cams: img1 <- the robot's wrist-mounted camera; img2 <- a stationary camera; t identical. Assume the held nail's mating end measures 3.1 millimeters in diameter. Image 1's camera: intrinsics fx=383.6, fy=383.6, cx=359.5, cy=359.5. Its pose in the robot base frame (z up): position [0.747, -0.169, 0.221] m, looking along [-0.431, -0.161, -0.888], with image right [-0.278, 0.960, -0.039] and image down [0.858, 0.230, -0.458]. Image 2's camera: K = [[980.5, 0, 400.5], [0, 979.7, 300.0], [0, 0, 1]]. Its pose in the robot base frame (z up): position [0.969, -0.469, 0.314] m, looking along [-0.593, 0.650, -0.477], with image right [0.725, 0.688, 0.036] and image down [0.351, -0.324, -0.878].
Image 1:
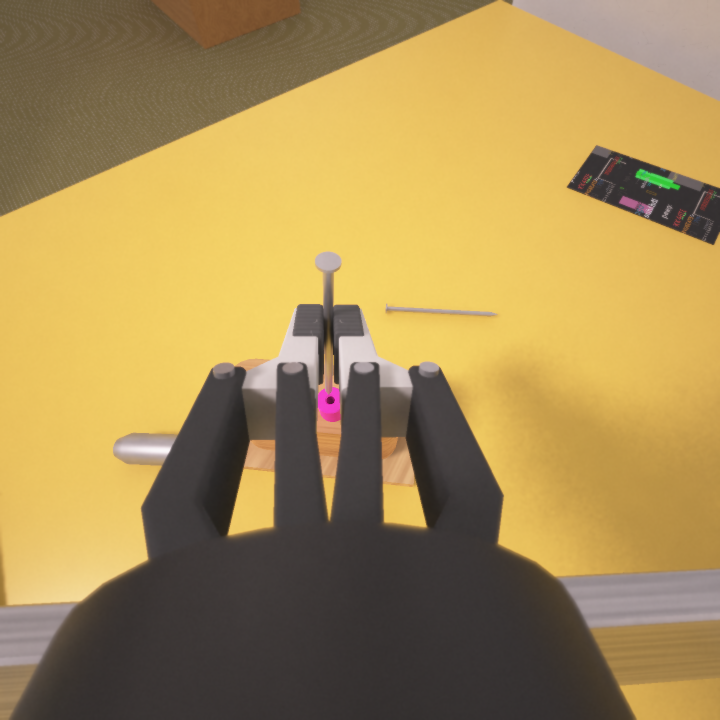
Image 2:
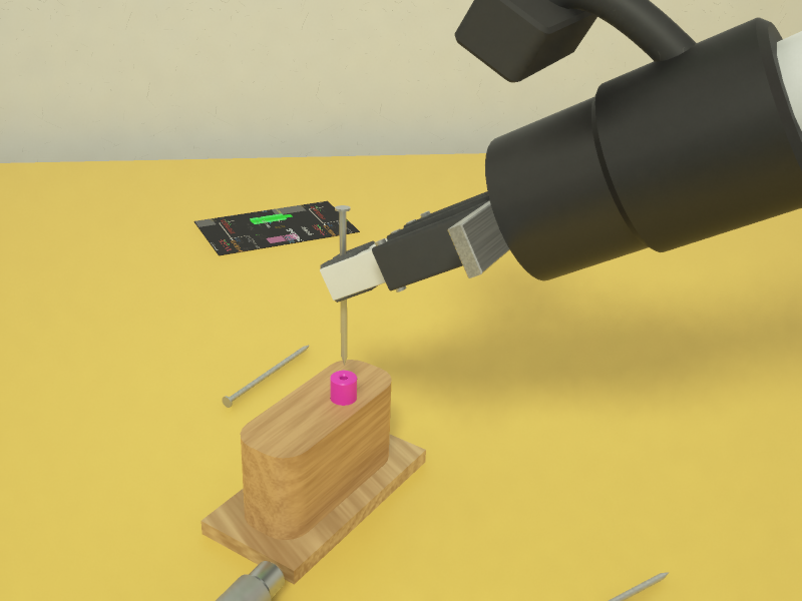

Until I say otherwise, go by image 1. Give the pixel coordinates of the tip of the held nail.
(328, 394)

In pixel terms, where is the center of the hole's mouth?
(330, 399)

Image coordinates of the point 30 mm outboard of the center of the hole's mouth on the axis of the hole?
(321, 369)

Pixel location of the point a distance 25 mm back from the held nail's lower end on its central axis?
(328, 363)

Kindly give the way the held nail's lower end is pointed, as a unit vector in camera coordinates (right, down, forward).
[-0.07, 0.53, 0.85]

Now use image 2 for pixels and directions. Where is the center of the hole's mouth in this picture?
(343, 377)

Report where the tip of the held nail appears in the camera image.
(344, 364)

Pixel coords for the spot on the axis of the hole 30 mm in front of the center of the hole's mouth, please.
(344, 320)

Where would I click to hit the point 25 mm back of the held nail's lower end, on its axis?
(343, 314)

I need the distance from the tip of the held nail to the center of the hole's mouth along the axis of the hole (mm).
6.7

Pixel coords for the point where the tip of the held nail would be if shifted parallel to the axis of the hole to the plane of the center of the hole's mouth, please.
(344, 377)

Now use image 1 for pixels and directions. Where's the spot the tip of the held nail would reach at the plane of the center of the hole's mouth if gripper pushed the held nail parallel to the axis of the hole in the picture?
(330, 400)

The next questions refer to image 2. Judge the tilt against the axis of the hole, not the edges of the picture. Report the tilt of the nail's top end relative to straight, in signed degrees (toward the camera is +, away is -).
-8°

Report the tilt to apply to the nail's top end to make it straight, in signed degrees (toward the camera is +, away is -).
+8°

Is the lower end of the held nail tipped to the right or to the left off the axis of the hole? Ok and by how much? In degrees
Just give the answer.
1 degree right

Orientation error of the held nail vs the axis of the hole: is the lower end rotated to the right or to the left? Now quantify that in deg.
1 degree right

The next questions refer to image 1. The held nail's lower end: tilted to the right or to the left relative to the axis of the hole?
Left

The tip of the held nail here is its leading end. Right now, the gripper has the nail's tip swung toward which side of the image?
Left

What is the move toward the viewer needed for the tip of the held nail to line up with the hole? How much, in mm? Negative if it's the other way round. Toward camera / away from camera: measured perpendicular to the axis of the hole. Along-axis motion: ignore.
-0.3
